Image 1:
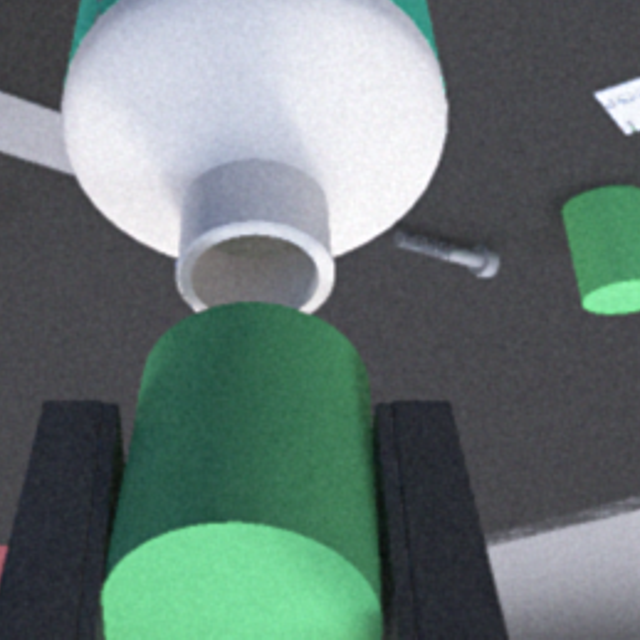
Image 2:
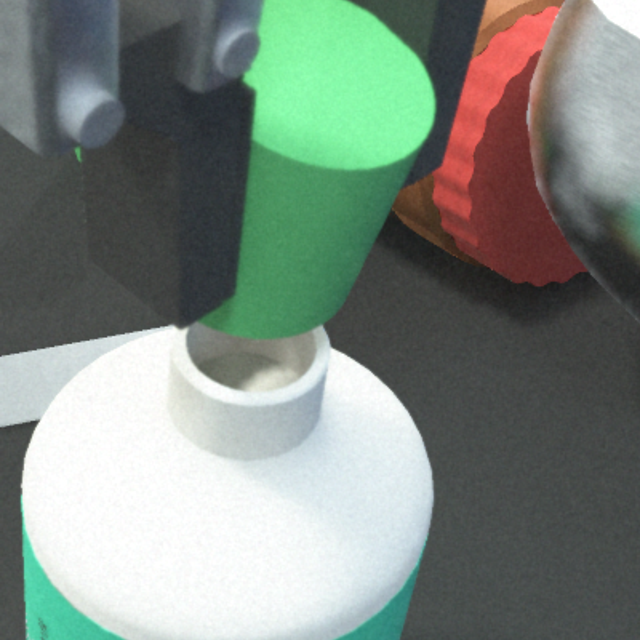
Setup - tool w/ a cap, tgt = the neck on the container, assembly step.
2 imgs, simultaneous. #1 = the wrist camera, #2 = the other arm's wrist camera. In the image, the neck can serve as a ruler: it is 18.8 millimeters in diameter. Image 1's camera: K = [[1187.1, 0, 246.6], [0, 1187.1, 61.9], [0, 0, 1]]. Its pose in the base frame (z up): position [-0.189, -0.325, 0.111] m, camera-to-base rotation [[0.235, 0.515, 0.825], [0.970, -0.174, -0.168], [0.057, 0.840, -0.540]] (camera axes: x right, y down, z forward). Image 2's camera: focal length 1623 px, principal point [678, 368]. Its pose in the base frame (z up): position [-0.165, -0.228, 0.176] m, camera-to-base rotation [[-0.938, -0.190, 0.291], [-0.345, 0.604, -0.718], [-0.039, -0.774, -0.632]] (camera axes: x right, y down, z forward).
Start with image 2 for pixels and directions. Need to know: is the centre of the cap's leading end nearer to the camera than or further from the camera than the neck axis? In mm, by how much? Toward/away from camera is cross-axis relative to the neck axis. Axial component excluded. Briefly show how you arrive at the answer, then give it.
Image 2: leading end at [245, 251], neck at [251, 343]
Image 1: leading end at [255, 389], neck at [255, 279]
Let g be the gap along the axis, d the offset away from image 2's camera, and s the offset to the right in image 2
s ≈ -2.0 mm
In image 2 it looks 10.5 mm out along the axis: 0.67 g + 0.75 d + 0.01 s = 10.5
In image 1 it looks 0.0 mm across the axis (right is positive): -0.76 d - 0.65 s = 0.0
Solving: g = 13.8 mm, d = 1.7 mm
=> 1.7 mm further

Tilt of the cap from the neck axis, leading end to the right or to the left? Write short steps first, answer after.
Leading end at [245, 251]
20 mm back along its center line: [291, 136]
If it were straight, that would be at [259, 119]
The difference has a component of 33.8 px to the right
At about 9.71 px/mm, that's 33.8 / 9.71 = 3.5 mm
Its rear end leans asin(3.5 / 20) = 10° that way, so its leading end points to the left
=> left

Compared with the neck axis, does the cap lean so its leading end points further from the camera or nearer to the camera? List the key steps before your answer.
If it were straight, the cap would be seen about 45° from end-on
It's seen about 41° from end-on
Its rear end leans 45 - 41 = 4° nearer to the camera, so its leading end points further from the camera
=> further
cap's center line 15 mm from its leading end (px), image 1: [248, 495]
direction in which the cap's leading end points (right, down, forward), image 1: [0.05, -0.46, 0.89]
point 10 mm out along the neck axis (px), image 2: [258, 286]
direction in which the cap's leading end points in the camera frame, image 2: [-0.44, 0.56, 0.70]
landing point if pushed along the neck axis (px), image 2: [236, 331]
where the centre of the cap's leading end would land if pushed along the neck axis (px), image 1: [255, 293]
